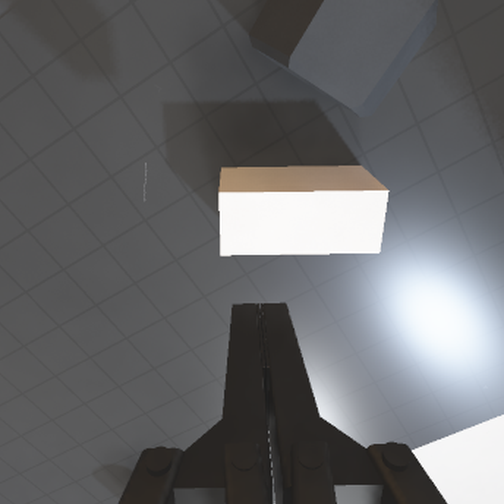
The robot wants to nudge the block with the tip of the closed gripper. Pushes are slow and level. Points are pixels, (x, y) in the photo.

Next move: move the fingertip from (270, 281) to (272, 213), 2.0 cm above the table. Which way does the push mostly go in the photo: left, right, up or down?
up

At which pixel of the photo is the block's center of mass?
(295, 207)

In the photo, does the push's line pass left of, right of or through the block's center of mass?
Left of it

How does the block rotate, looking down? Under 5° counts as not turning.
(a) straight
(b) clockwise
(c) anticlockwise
b
